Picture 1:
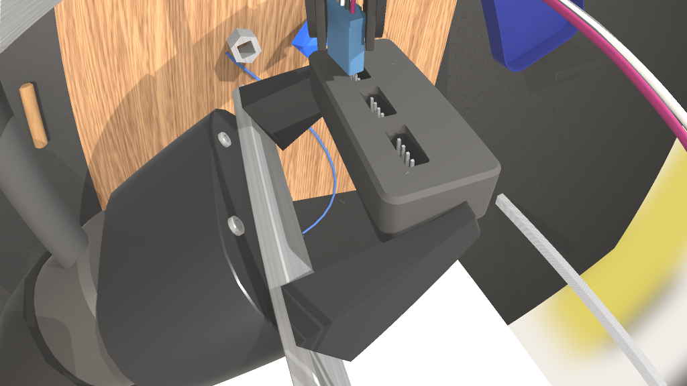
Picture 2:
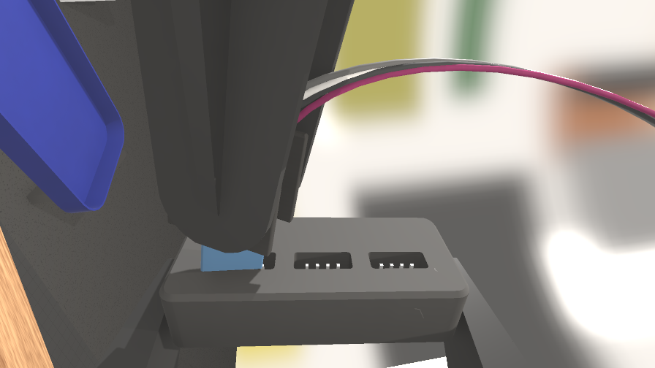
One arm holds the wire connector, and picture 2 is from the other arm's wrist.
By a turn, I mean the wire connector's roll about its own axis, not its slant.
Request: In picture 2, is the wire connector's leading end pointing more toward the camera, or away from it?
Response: away

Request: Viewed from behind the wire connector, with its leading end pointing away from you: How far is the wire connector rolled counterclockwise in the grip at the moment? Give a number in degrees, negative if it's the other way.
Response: 30

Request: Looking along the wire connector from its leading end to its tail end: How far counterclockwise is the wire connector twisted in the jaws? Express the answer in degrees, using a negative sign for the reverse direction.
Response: -30
